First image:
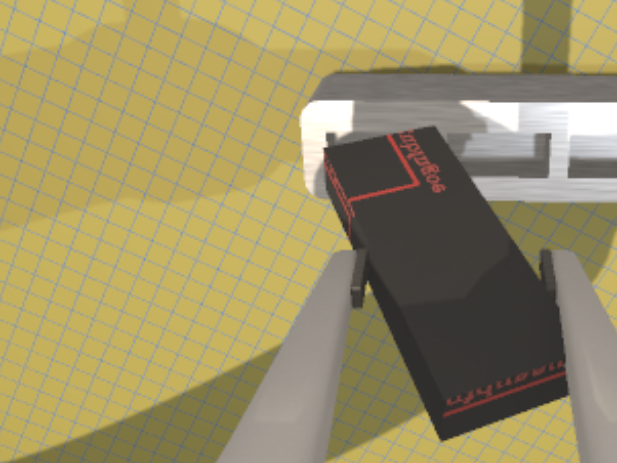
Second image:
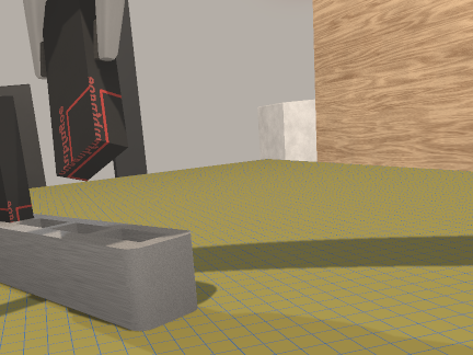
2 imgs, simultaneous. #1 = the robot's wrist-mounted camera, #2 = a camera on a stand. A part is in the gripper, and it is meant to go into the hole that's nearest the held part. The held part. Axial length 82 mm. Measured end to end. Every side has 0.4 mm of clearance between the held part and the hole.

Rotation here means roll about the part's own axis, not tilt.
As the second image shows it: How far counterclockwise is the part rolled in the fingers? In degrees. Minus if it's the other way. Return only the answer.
+3.9
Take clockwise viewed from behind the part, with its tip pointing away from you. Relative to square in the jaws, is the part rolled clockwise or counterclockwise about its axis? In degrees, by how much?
3.9 degrees clockwise
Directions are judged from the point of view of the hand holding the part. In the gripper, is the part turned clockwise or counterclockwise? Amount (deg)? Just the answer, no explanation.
3.9 degrees clockwise
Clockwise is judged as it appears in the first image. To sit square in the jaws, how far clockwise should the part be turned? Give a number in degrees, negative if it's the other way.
-3.9
